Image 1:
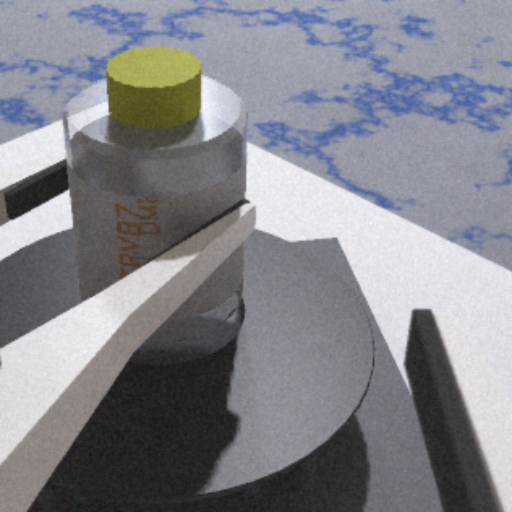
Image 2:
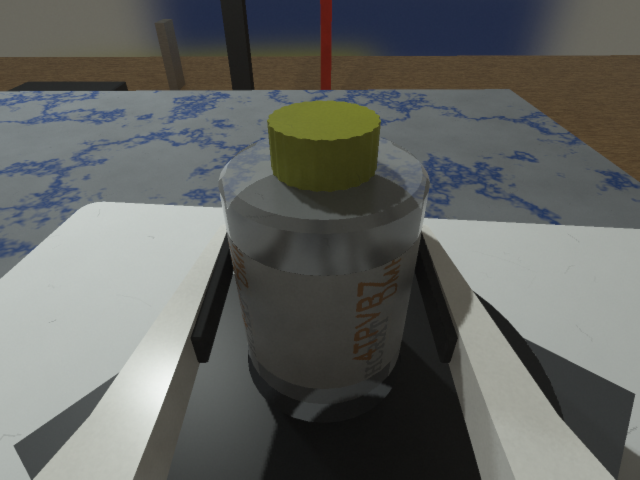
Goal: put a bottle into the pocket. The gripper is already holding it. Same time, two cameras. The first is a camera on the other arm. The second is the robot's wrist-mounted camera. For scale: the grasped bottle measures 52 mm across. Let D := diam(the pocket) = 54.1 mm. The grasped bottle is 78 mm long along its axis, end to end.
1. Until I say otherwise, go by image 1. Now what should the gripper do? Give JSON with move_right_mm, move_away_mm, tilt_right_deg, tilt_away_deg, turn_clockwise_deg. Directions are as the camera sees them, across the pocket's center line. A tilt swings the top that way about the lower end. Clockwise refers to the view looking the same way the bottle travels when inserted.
{"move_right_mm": 0.0, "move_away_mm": 0.0, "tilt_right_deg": 0, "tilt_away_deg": 0, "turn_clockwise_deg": 0}
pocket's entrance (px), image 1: [162, 309]
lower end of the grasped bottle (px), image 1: [162, 294]
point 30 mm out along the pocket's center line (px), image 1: [159, 232]
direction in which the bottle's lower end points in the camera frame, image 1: [0.00, 0.77, 0.64]
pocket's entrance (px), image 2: [324, 348]
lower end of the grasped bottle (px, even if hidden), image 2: [324, 336]
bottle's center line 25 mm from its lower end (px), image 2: [324, 284]
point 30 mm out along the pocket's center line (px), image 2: [324, 287]
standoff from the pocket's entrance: 6 mm
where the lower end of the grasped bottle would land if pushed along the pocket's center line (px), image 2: [324, 348]
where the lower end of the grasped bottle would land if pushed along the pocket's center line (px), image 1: [162, 309]
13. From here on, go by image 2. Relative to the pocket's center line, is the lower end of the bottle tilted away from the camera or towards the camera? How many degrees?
0°
